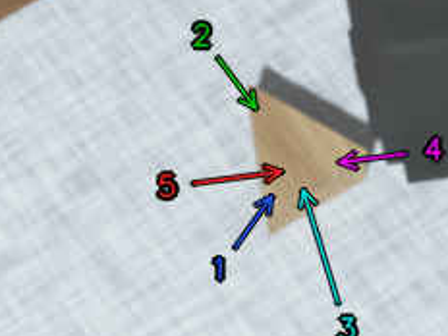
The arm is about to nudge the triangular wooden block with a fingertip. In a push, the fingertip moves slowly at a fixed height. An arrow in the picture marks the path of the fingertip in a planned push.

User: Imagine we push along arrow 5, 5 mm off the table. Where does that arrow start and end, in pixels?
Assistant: From (193, 183) to (280, 171)

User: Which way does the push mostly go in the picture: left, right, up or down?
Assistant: right

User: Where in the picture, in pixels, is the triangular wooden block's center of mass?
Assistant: (293, 161)

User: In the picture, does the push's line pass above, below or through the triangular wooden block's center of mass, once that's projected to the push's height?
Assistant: Through it

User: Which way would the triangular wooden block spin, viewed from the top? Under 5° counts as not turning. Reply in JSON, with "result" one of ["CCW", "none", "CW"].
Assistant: {"result": "none"}
